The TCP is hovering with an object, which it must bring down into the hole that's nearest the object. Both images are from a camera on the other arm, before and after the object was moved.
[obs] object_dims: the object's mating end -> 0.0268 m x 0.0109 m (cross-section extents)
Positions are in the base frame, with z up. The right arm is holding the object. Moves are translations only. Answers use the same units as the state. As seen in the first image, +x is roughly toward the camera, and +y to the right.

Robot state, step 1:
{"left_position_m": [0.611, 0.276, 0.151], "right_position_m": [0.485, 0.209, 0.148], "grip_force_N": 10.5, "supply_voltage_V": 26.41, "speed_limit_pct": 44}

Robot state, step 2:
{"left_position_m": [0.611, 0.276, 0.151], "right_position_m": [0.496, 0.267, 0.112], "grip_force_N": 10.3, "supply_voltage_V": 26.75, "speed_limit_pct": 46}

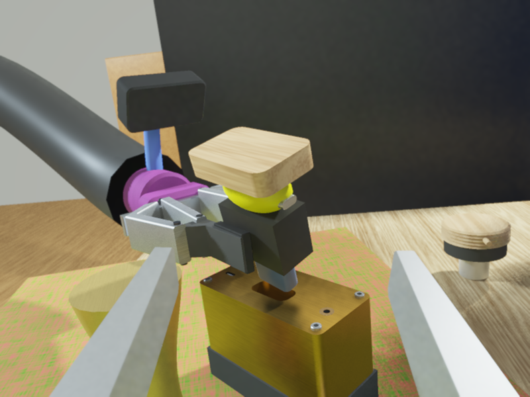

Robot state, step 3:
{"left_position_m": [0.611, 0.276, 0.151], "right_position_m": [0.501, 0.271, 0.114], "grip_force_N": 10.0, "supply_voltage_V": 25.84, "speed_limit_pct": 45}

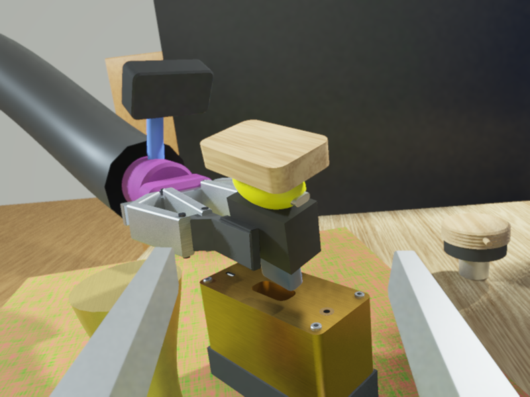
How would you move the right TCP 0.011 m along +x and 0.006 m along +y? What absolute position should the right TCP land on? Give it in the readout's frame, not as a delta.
[0.512, 0.277, 0.114]
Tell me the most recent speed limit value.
45%
